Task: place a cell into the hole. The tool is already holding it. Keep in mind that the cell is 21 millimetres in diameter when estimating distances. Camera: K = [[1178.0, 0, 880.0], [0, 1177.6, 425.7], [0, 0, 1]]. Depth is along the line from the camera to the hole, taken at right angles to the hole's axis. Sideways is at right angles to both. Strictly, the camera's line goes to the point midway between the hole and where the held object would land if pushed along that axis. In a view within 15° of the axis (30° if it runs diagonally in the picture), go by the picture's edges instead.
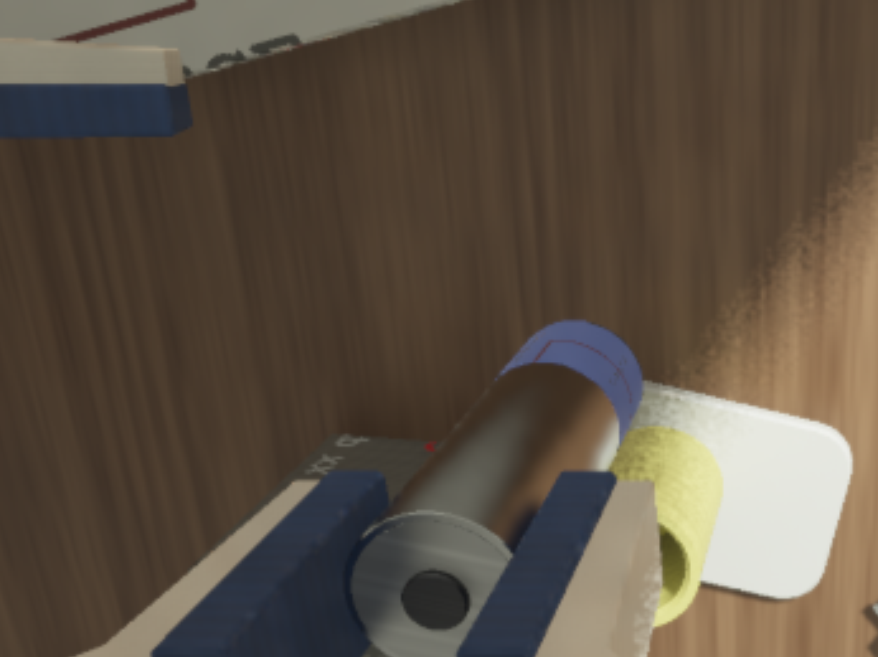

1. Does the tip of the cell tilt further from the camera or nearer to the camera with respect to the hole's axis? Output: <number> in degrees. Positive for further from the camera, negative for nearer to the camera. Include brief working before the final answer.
Tip at (580, 380)
50 mm back along its center line: (491, 516)
If it were straight, that would be at (488, 521)
The difference has a component of 6.0 px nearer to the camera
At about 6.77 px/mm, that's 6.0 / 6.77 = 0.9 mm
Its tail end leans asin(0.9 / 50) = 1° that way, so its tip points further from the camera
So: 1

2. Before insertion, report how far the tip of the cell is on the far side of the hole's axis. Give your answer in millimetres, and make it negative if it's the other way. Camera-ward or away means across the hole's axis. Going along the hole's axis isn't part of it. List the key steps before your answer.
Tip at (580, 380), hole at (627, 568)
Gap along the axis ≈ 9.6 mm
Pushed straight in, it lands at (593, 360)
Its miss has a component of 174.7 px nearer to the camera
Scale that way ≈ 4.92 px/mm
Offset = 174.7 / 4.92 = 35.5 mm
So: -35.5

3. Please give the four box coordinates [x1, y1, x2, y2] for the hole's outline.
[570, 518, 684, 616]
